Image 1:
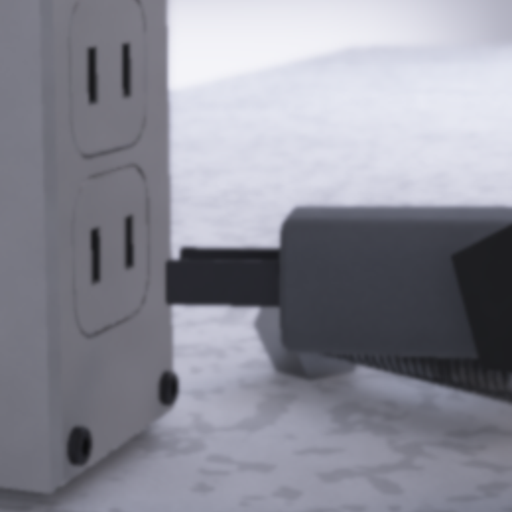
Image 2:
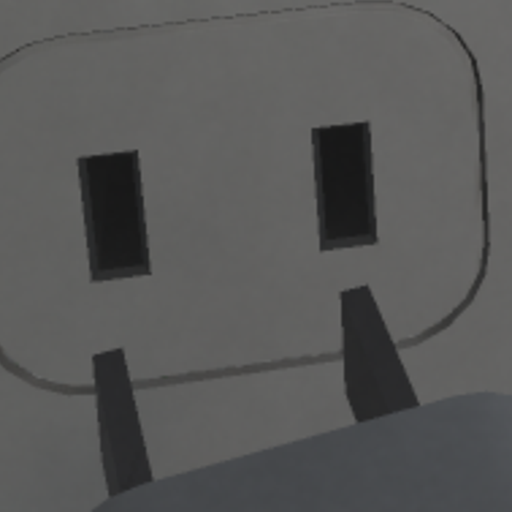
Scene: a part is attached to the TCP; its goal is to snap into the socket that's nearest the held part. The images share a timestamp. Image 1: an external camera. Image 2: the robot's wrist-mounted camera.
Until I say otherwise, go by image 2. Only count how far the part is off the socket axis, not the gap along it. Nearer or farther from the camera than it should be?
farther
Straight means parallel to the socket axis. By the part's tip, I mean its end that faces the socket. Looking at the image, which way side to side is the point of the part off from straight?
Left
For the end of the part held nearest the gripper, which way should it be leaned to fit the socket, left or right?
left
